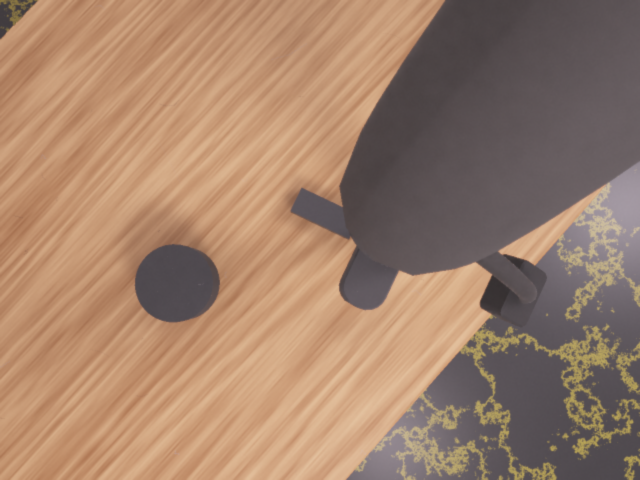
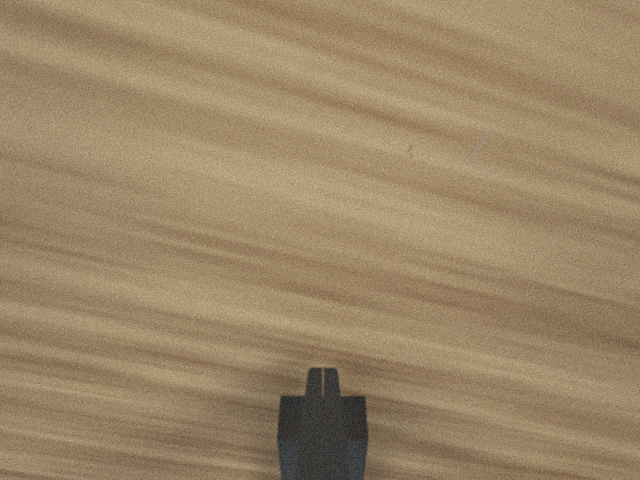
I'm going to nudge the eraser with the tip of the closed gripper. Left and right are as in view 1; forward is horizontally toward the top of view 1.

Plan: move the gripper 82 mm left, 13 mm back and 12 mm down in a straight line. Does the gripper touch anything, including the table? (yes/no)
yes
